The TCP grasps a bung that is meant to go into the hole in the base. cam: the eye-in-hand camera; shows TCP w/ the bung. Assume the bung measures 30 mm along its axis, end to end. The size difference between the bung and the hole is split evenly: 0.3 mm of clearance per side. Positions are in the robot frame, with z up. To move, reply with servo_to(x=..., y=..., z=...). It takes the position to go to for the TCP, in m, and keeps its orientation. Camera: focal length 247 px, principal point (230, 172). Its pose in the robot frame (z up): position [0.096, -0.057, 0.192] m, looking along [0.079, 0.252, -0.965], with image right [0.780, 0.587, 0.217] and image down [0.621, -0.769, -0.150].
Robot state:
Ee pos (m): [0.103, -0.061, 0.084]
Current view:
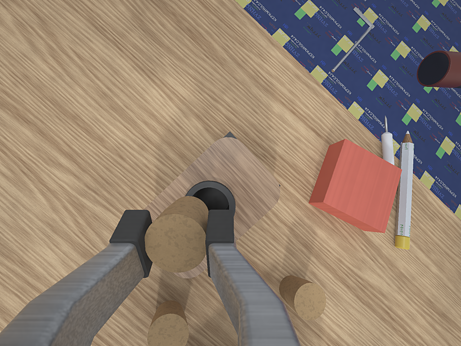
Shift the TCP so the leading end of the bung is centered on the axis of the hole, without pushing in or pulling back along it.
servo_to(x=0.109, y=-0.057, z=0.086)
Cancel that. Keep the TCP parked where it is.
servo_to(x=0.103, y=-0.061, z=0.084)
